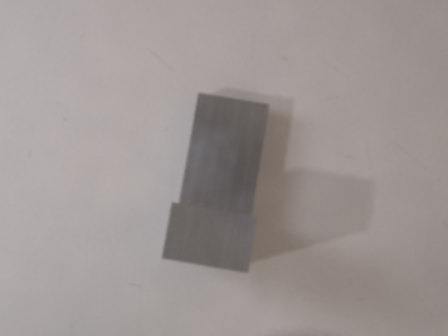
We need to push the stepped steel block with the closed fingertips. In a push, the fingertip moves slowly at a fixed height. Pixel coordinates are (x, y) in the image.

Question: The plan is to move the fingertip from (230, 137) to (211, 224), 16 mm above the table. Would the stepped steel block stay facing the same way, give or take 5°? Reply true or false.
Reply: true
